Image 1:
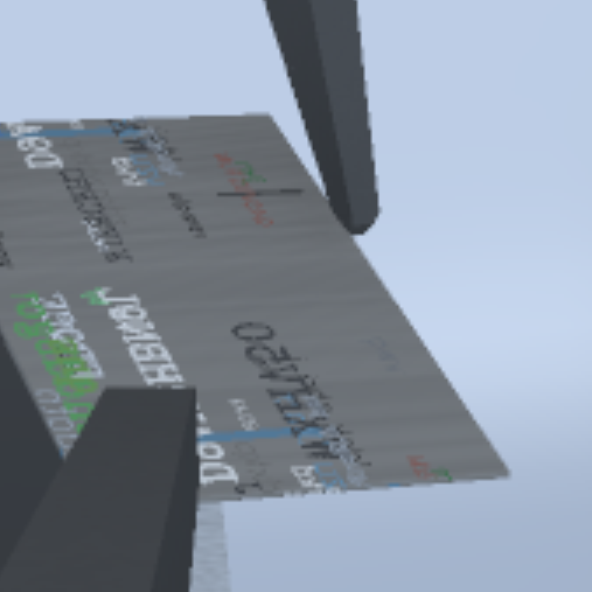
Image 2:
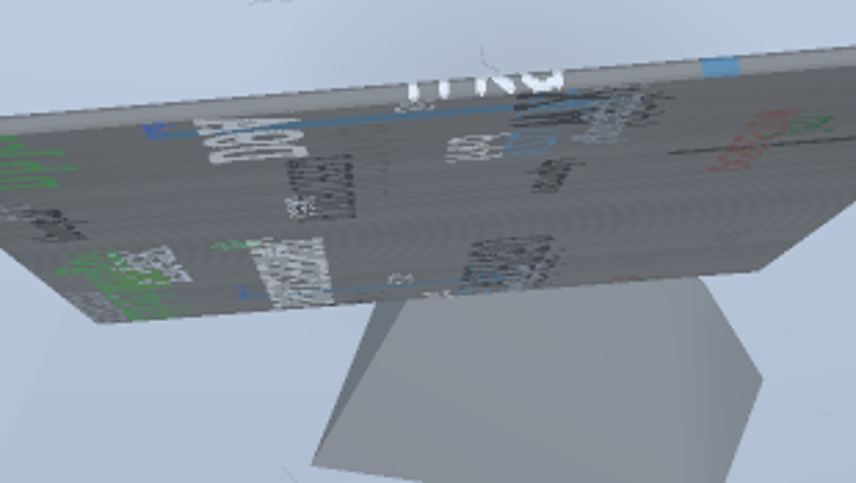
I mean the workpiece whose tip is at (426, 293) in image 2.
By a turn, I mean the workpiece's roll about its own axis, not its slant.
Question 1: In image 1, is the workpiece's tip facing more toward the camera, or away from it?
toward

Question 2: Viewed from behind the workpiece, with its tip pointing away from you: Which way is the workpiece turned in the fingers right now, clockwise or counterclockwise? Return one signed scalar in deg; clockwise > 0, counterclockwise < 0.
-5
